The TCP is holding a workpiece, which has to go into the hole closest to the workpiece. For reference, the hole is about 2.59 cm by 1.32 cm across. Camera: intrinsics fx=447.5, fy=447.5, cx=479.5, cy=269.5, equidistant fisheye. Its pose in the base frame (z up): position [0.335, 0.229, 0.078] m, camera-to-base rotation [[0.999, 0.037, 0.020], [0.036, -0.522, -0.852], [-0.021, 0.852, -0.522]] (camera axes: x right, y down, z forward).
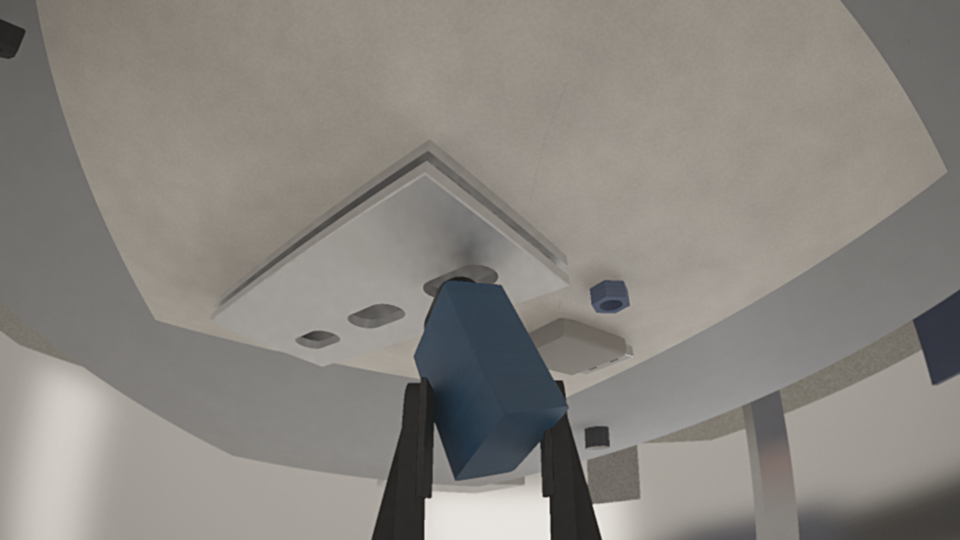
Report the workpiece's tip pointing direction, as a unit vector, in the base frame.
[-0.34, -0.27, -0.90]

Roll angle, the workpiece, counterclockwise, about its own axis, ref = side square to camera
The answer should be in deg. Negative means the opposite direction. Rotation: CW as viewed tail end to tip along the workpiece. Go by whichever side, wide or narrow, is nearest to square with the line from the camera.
-35

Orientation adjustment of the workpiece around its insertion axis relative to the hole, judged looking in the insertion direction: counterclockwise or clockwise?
clockwise

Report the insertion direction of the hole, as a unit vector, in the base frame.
[0.00, 0.00, -1.00]

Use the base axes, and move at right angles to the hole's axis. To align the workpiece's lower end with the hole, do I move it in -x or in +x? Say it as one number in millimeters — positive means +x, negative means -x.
3.0

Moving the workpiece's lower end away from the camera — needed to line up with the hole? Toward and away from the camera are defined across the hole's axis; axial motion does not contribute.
No

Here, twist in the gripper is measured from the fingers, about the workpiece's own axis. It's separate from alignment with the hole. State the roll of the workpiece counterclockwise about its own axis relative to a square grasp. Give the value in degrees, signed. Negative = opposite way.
-26

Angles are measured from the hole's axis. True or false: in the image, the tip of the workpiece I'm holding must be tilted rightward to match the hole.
True

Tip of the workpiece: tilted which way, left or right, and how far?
19° to the left

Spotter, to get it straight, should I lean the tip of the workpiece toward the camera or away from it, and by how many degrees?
Toward the camera, 18°

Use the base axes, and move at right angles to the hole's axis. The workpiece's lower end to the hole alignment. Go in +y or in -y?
+y

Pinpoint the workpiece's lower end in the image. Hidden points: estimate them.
(449,306)

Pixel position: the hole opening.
(459,283)

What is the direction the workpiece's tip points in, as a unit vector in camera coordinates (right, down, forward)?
[-0.33, -0.64, 0.69]

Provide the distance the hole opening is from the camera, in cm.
13.4 cm

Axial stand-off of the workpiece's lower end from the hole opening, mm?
5.4 mm

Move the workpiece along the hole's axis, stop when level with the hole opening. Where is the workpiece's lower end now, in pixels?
(450,291)

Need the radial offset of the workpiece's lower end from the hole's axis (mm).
5.9
